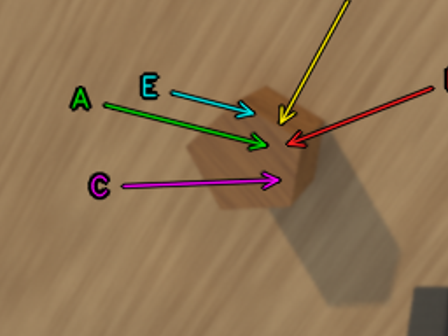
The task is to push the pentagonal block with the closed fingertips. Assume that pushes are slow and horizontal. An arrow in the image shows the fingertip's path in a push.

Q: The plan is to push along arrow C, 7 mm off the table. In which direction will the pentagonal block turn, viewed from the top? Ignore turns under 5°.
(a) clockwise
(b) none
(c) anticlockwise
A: c
